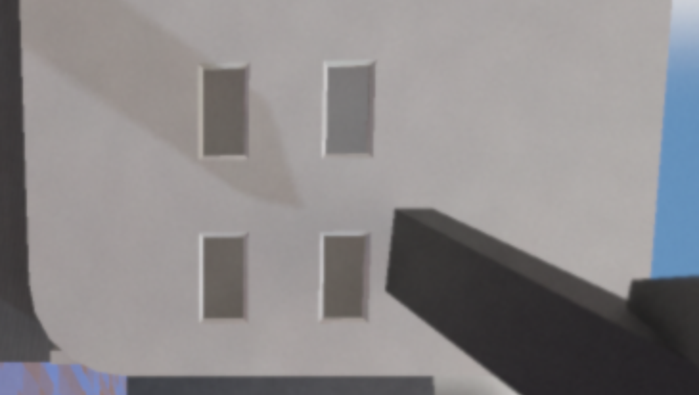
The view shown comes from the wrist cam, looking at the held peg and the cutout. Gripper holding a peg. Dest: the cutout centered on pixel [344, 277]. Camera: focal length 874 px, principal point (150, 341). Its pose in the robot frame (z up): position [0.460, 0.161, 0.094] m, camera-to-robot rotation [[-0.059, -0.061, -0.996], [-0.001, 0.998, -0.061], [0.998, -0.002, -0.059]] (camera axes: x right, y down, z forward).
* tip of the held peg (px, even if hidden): (405, 248)
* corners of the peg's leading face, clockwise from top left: (397, 212), (423, 212), (414, 283), (388, 283)
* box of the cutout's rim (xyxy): [323, 235, 366, 319]
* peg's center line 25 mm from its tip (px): (464, 284)
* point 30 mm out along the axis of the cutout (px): (372, 293)
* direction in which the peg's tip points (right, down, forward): [-0.11, -0.34, 0.93]

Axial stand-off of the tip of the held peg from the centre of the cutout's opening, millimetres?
Unclear from nearly end-on: probably 4 to 24 mm. A look from the side would help.
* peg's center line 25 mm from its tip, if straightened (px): (441, 257)
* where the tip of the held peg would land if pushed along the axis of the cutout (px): (395, 246)

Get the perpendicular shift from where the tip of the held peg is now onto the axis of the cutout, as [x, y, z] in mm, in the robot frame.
[-1.4, 6.2, -10.0]

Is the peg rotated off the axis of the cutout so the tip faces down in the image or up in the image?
up

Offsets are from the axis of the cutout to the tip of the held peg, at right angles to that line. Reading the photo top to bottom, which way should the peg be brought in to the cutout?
Toward the bottom

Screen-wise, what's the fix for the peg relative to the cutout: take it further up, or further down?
Take it further down on the screen.

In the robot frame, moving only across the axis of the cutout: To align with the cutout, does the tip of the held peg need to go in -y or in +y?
+y

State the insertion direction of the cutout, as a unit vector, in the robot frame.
[-0.98, -0.22, 0.00]

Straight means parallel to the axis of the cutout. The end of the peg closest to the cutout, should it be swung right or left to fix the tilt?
It should be swung right.

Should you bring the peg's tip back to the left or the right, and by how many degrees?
The right, 10°

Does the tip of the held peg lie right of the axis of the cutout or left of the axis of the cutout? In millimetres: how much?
10 mm right

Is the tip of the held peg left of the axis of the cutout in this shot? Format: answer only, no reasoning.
no
